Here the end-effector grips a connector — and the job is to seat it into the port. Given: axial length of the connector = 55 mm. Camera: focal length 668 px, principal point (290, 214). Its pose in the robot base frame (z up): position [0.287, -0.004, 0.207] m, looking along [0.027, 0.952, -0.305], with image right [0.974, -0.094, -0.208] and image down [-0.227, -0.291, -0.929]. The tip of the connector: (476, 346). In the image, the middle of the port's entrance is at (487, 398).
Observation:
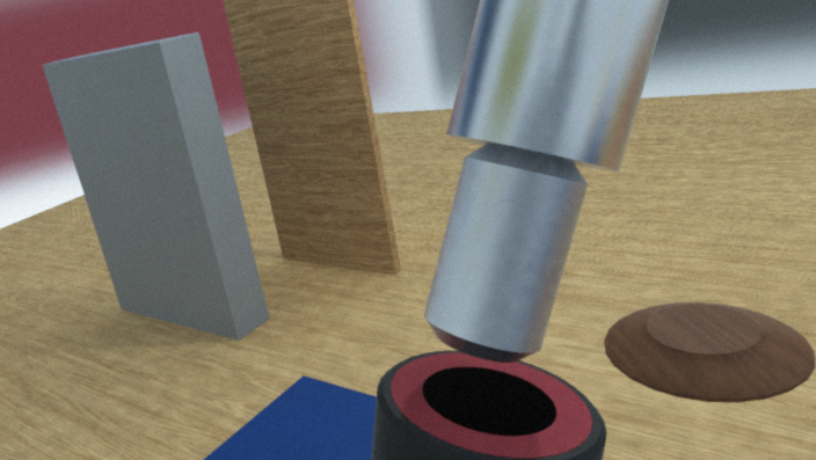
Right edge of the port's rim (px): (556, 412)
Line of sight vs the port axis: 61°
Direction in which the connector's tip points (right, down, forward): [-0.22, 0.97, 0.13]
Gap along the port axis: 0.3 cm
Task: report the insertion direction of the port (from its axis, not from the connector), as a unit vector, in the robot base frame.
[-0.25, -0.02, -0.97]
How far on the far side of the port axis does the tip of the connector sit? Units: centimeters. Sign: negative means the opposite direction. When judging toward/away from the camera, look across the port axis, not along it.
0.2
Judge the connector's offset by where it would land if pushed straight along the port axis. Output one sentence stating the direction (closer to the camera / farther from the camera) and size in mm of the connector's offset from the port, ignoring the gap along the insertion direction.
The connector is 2 mm farther from the camera.
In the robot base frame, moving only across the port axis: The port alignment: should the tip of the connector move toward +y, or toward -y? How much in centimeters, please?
-y, 0.2 cm
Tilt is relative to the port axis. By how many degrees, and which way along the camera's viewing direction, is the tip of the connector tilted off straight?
11° toward the camera
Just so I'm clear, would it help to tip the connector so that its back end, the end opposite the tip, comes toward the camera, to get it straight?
Yes
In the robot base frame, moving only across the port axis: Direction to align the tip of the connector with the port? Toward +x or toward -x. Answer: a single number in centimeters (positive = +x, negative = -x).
0.0
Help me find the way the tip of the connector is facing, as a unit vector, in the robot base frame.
[-0.43, -0.14, -0.89]
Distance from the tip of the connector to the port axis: 0.2 cm
